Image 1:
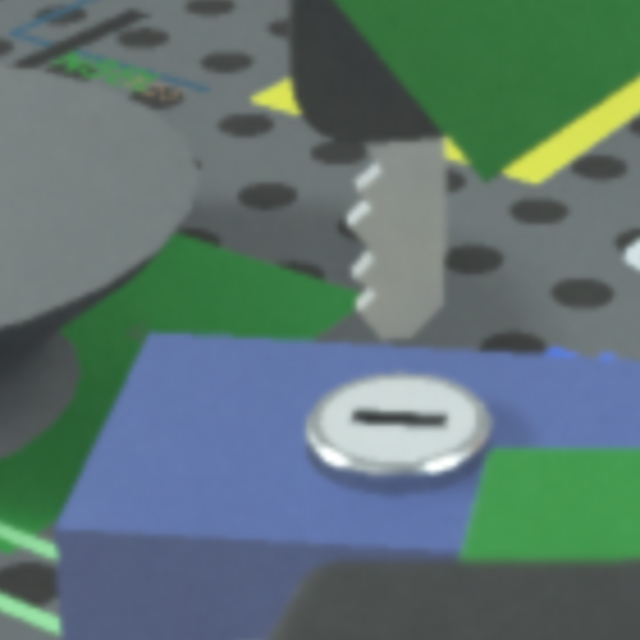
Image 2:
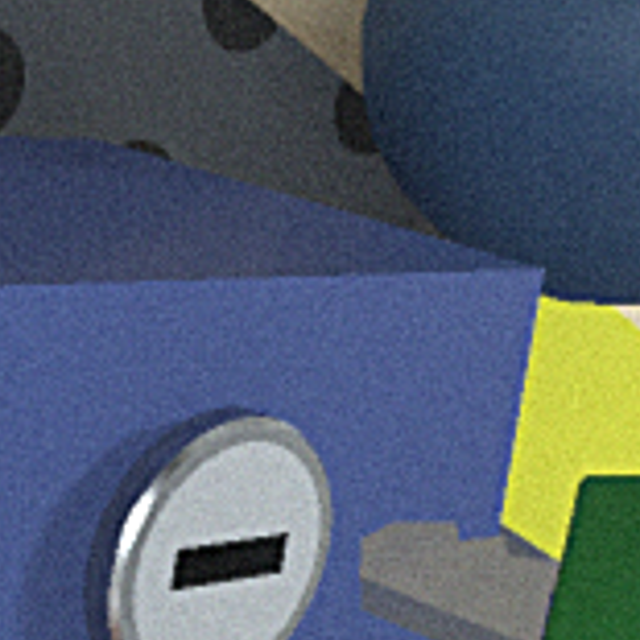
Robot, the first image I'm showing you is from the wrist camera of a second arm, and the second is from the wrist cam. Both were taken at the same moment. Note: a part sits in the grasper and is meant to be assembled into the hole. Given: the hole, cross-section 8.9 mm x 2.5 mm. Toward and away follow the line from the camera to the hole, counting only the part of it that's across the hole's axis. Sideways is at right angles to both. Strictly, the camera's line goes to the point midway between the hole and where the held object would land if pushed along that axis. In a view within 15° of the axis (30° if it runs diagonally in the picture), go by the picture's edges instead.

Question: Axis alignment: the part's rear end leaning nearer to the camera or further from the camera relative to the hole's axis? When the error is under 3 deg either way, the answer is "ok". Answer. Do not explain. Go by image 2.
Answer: ok

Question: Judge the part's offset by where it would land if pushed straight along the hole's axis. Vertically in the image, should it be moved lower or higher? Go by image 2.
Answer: Lower

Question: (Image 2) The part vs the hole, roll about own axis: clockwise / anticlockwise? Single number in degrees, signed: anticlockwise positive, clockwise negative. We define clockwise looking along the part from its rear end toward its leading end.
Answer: 17

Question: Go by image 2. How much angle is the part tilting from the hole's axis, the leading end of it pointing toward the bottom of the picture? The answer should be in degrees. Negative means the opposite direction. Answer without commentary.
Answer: 0
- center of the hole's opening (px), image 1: (399, 419)
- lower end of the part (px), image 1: (394, 332)
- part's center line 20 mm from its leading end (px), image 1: (396, 132)
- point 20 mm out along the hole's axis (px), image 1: (400, 229)
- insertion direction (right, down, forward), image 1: [-0.06, 0.93, 0.37]
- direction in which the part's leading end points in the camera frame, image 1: [-0.06, 0.93, 0.37]
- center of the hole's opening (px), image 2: (230, 561)
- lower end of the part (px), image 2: (377, 547)
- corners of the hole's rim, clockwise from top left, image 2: (176, 548), (288, 532), (281, 572), (169, 591)
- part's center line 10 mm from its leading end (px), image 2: (505, 598)
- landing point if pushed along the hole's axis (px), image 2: (240, 492)
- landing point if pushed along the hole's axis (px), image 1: (393, 443)
